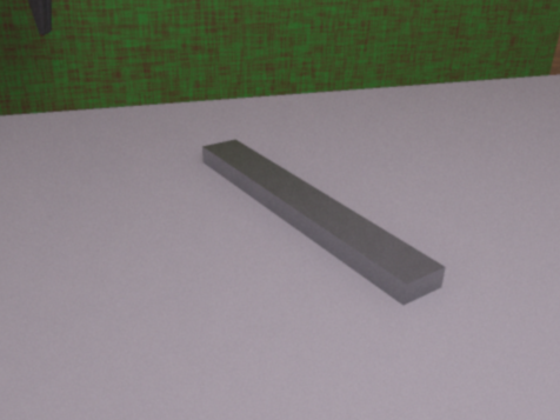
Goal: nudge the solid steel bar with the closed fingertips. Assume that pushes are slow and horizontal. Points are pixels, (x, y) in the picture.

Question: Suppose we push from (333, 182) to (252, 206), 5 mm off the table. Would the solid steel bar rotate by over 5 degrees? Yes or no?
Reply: Yes

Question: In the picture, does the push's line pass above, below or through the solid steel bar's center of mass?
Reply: Above it

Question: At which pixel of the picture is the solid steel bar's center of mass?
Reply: (302, 205)
